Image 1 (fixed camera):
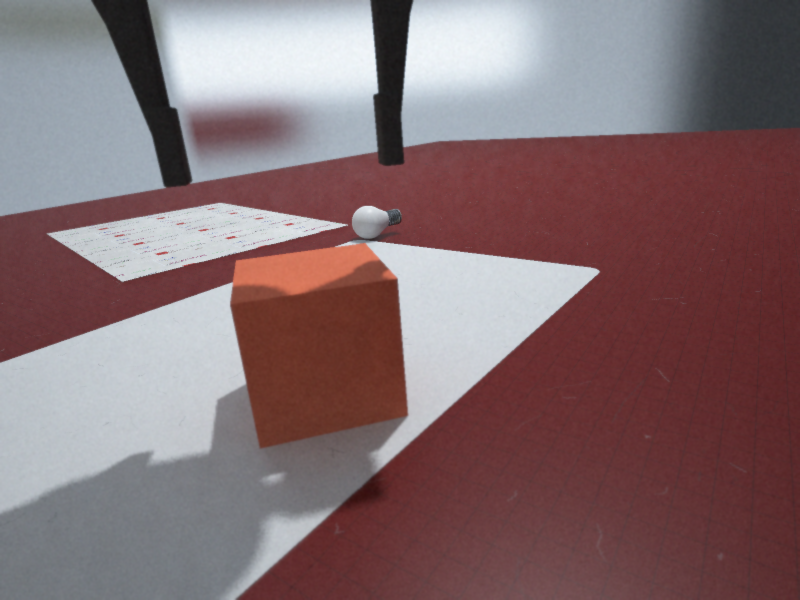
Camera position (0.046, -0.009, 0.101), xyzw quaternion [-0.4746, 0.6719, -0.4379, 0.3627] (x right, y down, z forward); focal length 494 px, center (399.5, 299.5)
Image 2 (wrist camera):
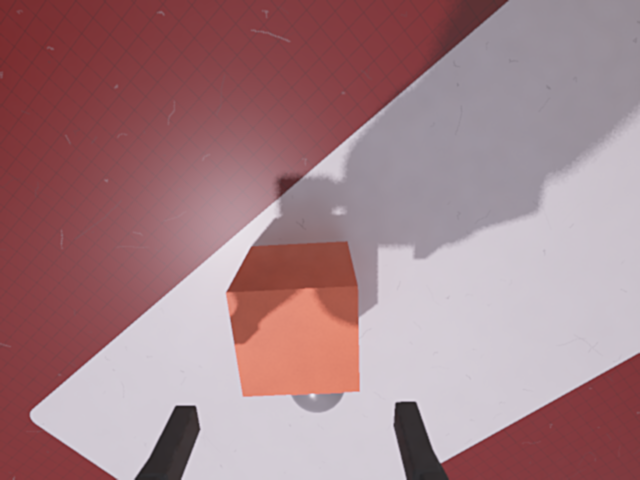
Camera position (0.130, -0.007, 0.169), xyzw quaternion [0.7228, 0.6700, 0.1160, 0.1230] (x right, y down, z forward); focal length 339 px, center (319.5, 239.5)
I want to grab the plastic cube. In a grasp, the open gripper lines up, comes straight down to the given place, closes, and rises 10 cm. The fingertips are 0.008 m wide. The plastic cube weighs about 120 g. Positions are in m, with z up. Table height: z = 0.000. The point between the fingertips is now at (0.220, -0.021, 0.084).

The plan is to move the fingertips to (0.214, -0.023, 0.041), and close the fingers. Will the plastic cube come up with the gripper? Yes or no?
Yes

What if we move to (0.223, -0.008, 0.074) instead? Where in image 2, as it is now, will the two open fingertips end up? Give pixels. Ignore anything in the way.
(245, 397) and (422, 394)

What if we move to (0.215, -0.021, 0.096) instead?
(182, 437) and (401, 434)

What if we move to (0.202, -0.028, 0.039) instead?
(210, 300) and (355, 297)

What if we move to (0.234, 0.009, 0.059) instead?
(299, 387) and (453, 385)
